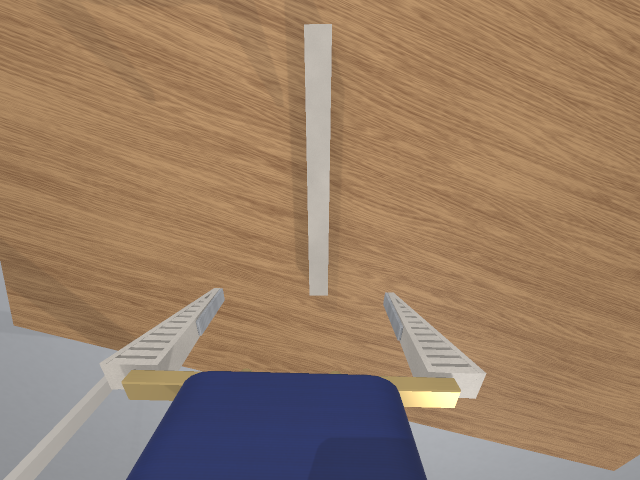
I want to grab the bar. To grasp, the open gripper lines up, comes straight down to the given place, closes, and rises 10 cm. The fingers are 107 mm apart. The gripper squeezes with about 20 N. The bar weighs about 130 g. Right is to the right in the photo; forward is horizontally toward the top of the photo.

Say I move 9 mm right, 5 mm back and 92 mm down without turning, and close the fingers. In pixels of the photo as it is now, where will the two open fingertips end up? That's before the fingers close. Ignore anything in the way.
(268, 246) and (369, 248)

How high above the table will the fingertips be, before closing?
32 mm

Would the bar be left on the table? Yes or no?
Yes
